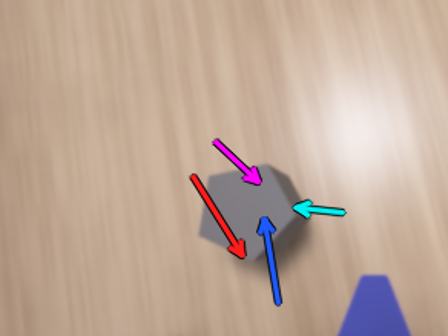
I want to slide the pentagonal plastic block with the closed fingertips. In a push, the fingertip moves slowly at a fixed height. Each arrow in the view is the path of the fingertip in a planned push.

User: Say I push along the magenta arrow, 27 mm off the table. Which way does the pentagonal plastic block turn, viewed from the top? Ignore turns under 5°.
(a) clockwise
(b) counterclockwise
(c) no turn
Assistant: a
